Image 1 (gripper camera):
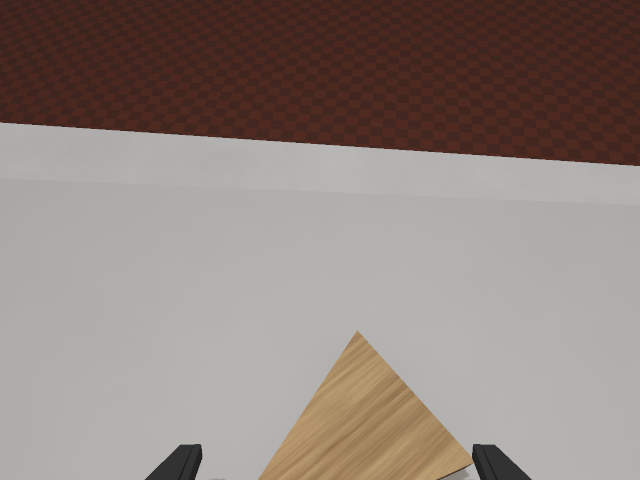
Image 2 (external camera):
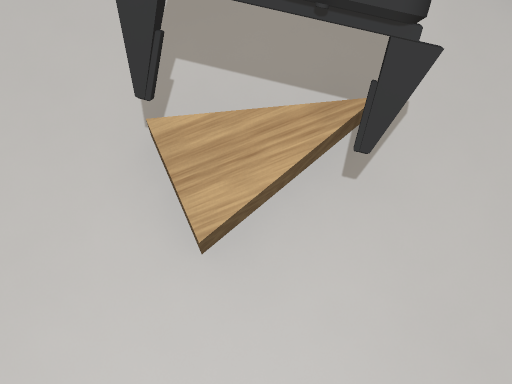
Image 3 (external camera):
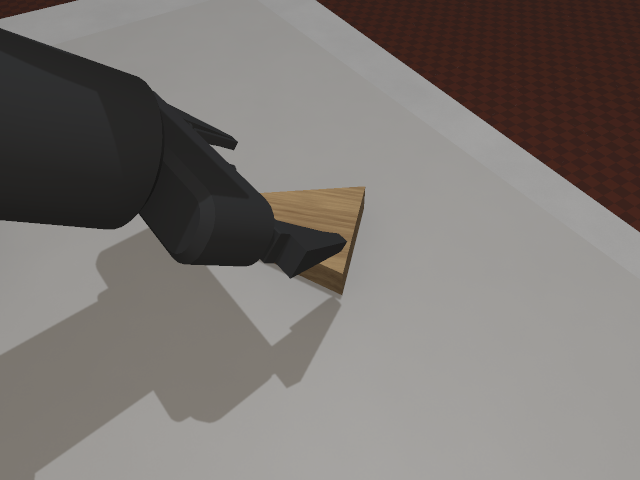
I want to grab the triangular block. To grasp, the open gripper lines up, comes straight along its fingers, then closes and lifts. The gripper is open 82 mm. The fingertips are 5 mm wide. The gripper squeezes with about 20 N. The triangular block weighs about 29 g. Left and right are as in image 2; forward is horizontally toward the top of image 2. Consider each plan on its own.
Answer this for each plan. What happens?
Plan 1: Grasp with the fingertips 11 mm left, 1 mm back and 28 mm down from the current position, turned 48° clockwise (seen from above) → It's held firmly, and lifts cleanly.
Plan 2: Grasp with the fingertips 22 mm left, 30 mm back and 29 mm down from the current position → It slips out of the fingers as they lift.
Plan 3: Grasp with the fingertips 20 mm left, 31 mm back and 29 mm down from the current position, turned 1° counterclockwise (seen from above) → It slips out of the fingers as they lift.
